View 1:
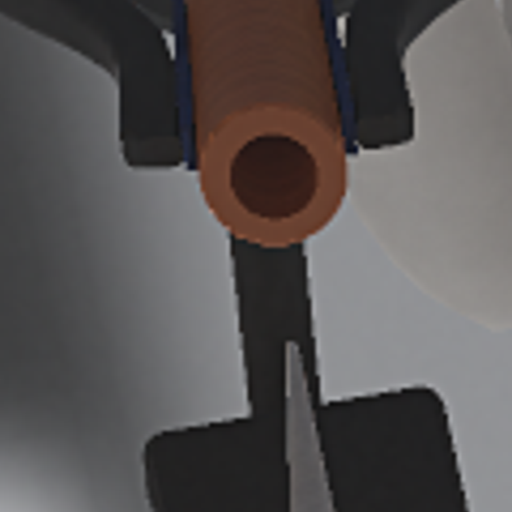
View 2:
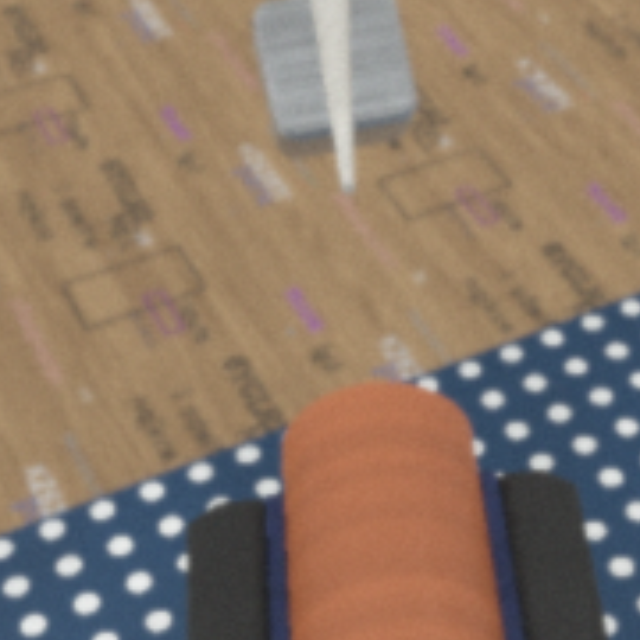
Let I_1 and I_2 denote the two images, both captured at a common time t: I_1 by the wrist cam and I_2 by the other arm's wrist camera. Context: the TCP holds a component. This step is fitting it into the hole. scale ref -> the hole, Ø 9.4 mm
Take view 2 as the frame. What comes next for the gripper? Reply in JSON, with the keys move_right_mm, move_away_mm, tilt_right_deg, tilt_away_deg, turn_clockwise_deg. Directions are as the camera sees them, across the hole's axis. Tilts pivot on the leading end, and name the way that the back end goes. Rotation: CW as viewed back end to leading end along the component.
{"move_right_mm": 0.4, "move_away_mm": 0.2, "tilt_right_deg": 0, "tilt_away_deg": 0, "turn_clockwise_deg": 0}
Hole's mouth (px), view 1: (274, 177)
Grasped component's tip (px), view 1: (291, 347)
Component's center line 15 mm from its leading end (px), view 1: (302, 436)
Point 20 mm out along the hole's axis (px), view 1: (286, 272)
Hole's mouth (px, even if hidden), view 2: (377, 444)
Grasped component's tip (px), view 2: (348, 188)
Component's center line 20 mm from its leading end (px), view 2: (336, 67)
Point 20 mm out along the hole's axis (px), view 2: (361, 283)
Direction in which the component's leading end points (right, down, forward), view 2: [0.14, 0.74, -0.66]
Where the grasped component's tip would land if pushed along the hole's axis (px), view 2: (373, 443)
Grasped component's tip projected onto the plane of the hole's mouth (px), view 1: (271, 179)

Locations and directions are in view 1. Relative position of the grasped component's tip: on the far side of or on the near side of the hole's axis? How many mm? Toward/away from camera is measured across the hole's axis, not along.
0.2 mm to the far side
